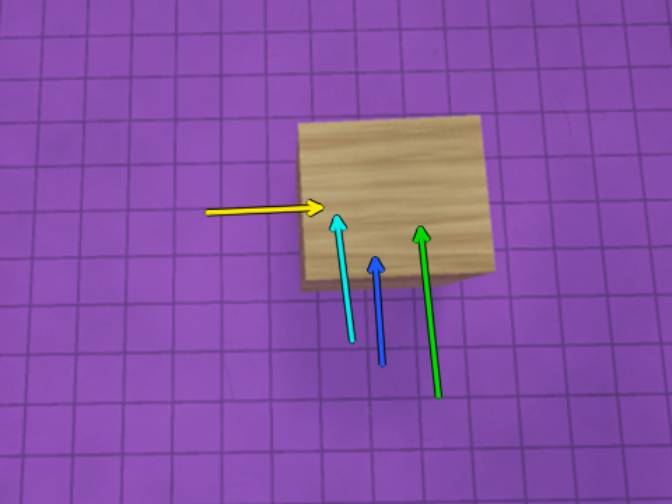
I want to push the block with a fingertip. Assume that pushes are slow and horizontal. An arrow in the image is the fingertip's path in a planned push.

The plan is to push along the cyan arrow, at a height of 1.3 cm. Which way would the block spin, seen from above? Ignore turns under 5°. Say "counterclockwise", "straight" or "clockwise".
clockwise
